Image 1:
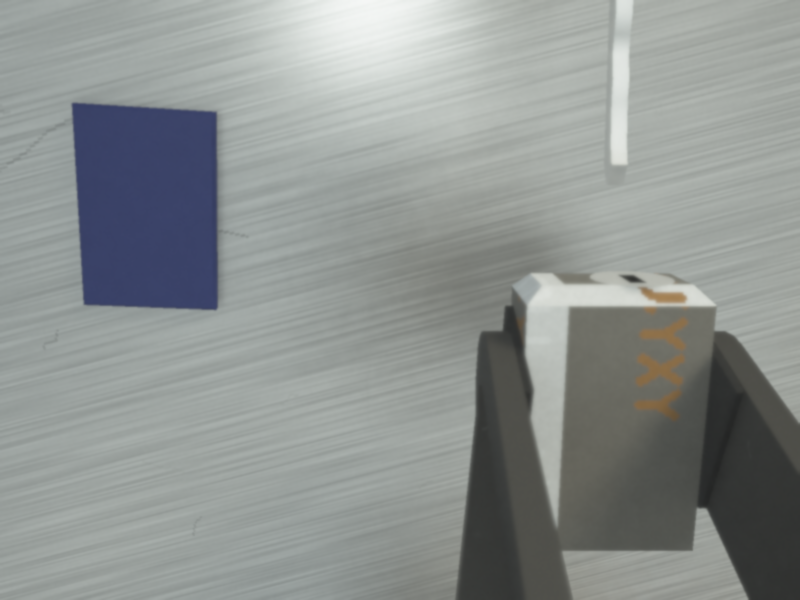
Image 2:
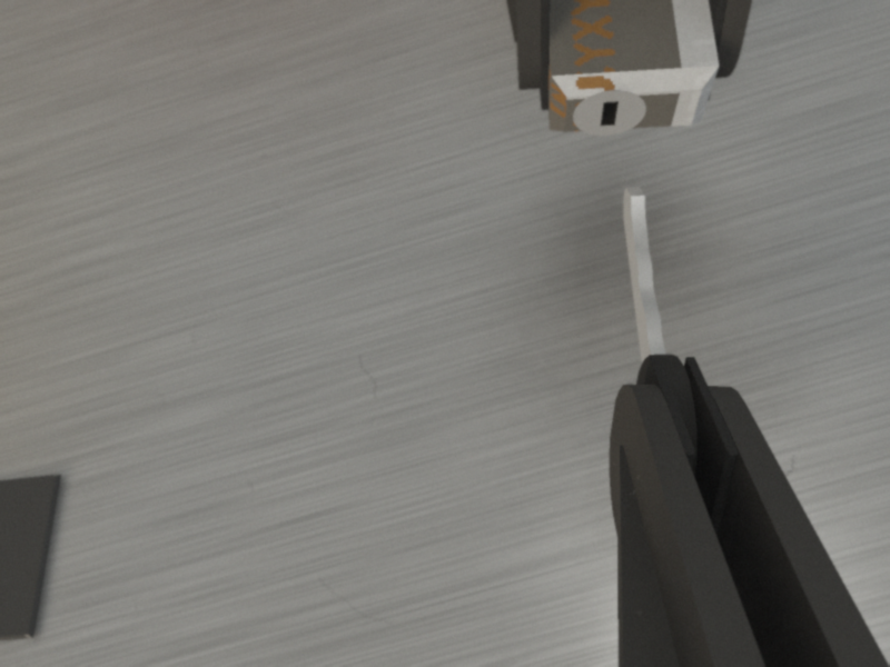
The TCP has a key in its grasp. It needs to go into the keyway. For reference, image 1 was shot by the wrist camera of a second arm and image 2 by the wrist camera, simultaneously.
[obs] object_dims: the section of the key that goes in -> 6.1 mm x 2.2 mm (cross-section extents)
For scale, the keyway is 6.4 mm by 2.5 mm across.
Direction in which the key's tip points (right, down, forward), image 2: [-0.03, -0.92, 0.38]
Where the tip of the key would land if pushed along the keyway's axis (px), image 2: (624, 121)
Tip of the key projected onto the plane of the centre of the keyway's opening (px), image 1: (608, 276)
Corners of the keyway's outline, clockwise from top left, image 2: (603, 101), (618, 101), (614, 125), (600, 125)
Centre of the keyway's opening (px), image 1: (631, 278)
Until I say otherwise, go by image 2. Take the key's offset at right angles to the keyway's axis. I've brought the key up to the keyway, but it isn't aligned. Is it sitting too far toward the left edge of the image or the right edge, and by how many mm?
The right edge, 2.4 mm
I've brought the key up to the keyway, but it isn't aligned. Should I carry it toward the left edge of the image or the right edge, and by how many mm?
The left edge, 2.4 mm
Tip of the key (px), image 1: (614, 184)
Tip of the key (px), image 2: (631, 190)
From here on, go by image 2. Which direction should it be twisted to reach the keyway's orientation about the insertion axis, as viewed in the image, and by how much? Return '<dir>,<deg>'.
counterclockwise,5
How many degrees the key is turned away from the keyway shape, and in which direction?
5° clockwise
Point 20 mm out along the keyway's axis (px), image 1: (641, 141)
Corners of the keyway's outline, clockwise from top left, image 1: (617, 274), (633, 274), (647, 283), (630, 283)
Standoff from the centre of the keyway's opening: 13.8 mm
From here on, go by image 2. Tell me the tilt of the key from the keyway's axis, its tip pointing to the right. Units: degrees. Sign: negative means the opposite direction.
-1
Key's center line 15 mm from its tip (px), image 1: (618, 79)
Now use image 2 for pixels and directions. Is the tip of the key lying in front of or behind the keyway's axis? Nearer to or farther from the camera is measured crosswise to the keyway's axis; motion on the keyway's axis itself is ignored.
Behind
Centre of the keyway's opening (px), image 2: (609, 113)
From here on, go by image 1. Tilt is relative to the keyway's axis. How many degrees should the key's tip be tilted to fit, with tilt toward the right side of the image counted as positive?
-2°
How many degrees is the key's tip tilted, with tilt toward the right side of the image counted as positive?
2°
